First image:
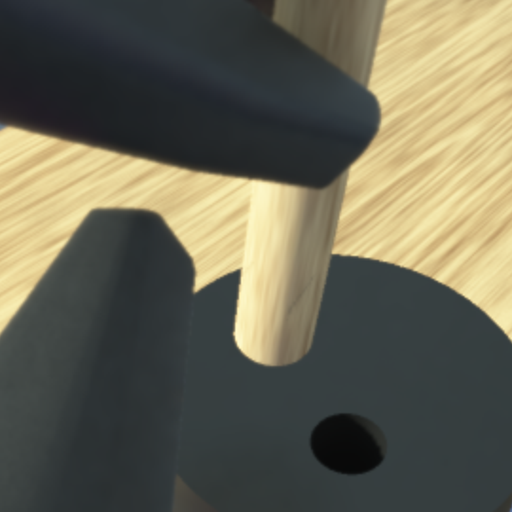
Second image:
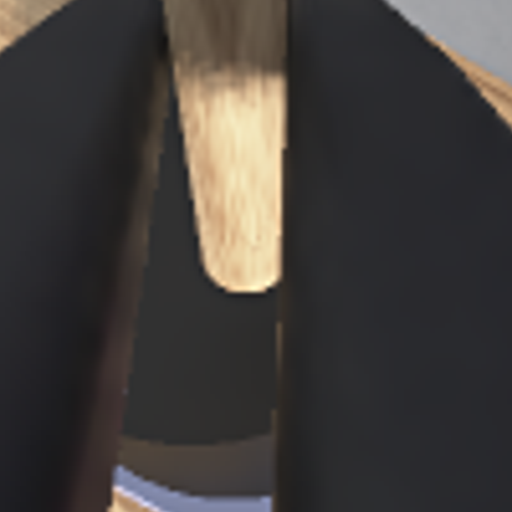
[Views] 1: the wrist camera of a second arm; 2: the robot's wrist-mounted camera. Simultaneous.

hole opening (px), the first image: (348, 443)
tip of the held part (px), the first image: (273, 334)
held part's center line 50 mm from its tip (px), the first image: (326, 28)
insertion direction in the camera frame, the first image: [-0.20, 0.72, 0.67]
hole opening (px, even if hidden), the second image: (295, 210)
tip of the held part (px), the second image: (246, 250)
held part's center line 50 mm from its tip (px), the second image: (226, 21)
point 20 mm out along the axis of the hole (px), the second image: (274, 144)
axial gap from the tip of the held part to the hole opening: 0.0180 m
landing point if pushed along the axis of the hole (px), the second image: (268, 303)
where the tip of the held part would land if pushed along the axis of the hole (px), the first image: (263, 419)

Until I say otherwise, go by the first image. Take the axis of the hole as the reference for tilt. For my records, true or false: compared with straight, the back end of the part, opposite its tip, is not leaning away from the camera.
True

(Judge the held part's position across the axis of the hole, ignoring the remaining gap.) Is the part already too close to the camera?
No

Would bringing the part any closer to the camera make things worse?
No
